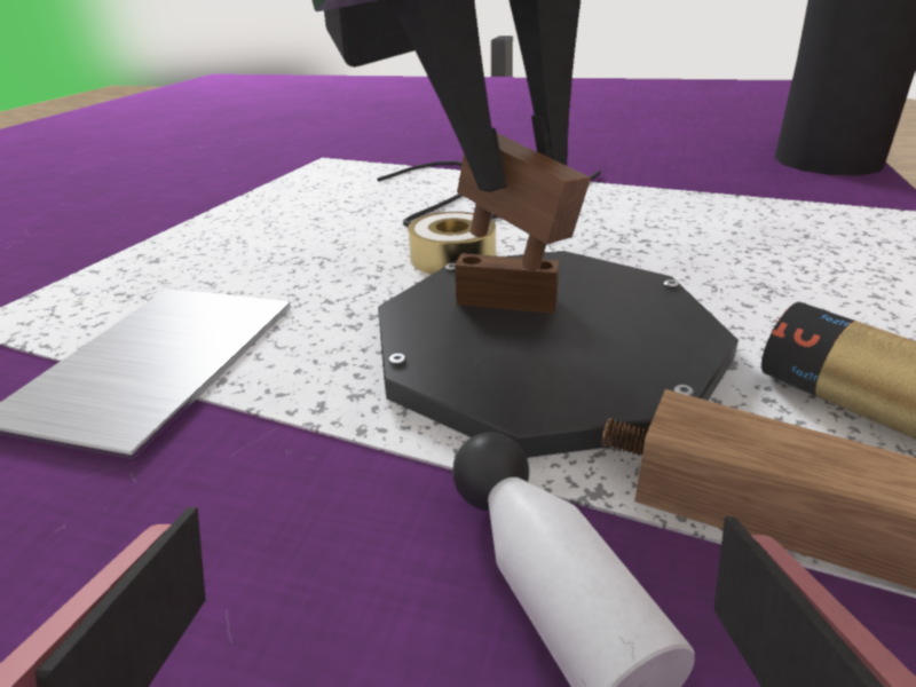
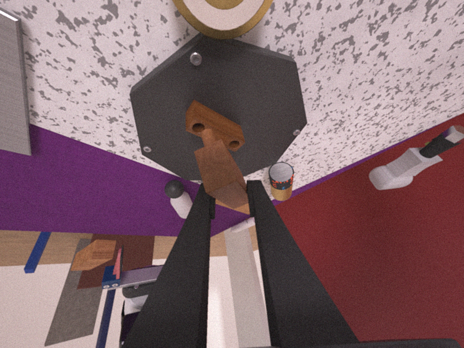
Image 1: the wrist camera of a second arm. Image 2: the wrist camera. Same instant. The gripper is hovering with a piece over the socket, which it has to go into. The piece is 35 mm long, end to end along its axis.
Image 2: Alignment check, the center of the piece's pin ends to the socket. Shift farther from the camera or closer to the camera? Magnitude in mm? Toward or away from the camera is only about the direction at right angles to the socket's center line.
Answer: 1 mm closer
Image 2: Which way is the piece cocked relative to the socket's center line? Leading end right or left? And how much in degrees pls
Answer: 9.9° left
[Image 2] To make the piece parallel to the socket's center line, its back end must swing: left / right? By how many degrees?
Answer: 9.9° left
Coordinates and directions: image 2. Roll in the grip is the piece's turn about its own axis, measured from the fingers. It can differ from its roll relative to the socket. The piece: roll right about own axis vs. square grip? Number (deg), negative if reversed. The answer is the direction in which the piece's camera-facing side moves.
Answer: -14.8
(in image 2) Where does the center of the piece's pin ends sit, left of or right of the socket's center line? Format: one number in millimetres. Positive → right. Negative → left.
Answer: -2
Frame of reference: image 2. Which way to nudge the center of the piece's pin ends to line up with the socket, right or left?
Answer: Right
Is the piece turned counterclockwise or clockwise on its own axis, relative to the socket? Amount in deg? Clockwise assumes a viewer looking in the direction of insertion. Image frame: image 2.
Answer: 33.4° clockwise
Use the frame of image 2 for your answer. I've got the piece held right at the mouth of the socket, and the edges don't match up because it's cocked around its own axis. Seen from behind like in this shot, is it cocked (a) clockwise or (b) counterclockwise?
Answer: a
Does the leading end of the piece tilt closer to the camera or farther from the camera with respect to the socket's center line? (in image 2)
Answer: Closer
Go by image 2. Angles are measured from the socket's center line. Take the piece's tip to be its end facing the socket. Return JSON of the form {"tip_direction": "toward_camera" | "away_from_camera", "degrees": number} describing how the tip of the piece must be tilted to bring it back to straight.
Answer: {"tip_direction": "away_from_camera", "degrees": 8.0}
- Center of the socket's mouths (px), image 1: [507, 262]
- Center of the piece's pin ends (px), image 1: [503, 249]
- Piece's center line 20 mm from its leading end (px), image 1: [516, 198]
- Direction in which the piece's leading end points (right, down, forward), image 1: [-0.18, 0.81, 0.56]
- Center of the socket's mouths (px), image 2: [217, 137]
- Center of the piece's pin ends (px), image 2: [215, 145]
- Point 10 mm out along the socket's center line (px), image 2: [219, 148]
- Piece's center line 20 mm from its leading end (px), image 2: [225, 173]
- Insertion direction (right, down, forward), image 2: [-0.16, -0.82, 0.55]
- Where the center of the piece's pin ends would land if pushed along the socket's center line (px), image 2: [214, 138]
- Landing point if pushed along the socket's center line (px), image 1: [503, 264]
